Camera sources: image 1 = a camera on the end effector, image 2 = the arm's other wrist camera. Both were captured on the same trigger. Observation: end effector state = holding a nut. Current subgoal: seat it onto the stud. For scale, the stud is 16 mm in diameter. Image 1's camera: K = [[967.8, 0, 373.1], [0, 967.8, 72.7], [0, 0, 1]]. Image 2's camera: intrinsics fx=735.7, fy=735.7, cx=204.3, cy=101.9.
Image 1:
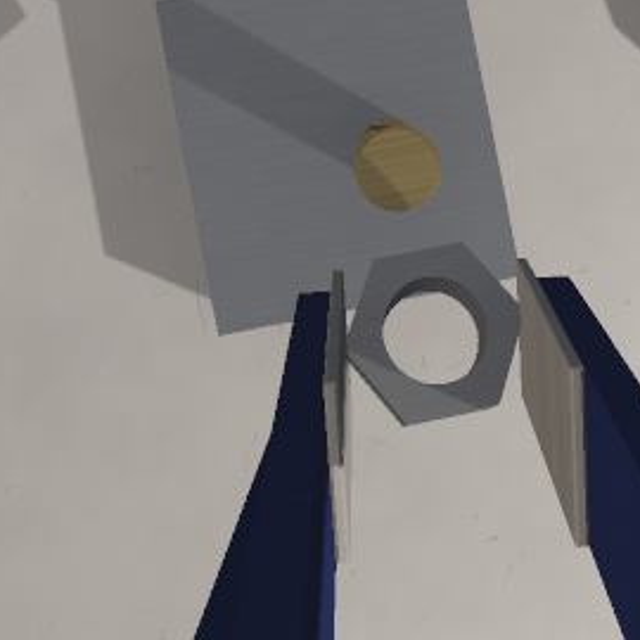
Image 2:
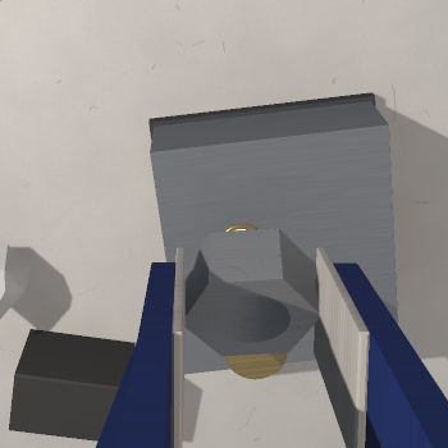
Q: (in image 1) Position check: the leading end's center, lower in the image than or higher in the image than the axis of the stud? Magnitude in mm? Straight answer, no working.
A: Lower, 28.6 mm

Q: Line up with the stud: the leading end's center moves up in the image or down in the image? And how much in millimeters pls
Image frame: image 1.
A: Up, 28.6 mm

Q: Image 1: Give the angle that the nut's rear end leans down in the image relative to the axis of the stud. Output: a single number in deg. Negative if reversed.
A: -21

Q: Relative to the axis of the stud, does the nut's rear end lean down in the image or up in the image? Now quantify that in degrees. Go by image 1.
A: Up, 21 deg
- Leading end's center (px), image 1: (429, 340)
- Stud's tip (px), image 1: (398, 169)
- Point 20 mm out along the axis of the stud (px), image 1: (402, 178)
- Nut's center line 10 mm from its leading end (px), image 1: (433, 332)
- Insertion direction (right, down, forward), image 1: [-0.01, 0.02, 1.00]
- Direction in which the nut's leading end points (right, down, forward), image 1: [-0.01, 0.38, 0.92]
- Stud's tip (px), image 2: (256, 354)
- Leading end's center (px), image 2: (248, 267)
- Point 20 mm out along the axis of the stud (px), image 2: (263, 411)
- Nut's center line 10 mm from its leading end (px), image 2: (250, 305)
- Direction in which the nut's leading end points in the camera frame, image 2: [0.01, -0.62, 0.78]
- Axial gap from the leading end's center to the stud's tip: 8.4 mm
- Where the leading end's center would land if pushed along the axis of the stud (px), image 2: (246, 249)
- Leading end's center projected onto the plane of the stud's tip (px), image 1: (426, 328)

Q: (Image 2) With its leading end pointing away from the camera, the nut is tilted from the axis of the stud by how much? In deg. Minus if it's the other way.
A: -21

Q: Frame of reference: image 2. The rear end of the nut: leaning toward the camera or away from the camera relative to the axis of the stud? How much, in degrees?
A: Away, 21 deg
